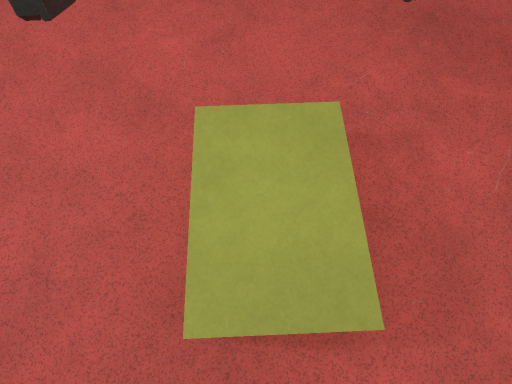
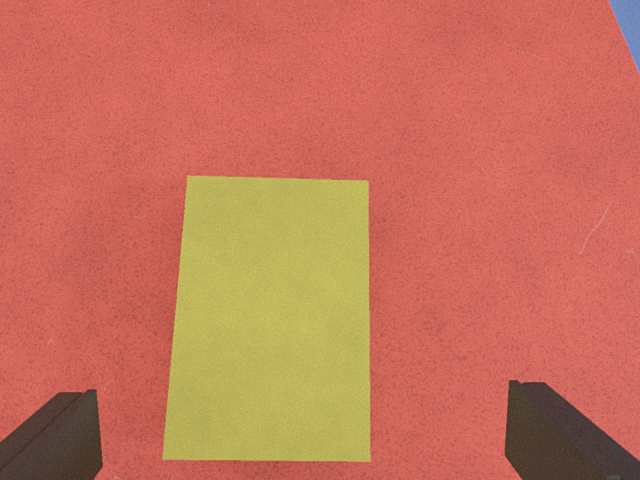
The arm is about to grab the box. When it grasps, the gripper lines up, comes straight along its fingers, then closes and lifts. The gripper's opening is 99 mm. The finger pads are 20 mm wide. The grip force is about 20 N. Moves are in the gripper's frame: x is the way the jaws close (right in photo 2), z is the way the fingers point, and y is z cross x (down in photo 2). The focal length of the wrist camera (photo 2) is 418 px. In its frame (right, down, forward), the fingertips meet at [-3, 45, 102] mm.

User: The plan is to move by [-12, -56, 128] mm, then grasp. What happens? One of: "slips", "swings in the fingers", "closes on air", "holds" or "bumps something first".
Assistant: holds

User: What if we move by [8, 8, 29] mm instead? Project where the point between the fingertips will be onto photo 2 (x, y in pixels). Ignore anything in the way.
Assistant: [332, 392]

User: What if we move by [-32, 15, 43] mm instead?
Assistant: [216, 395]
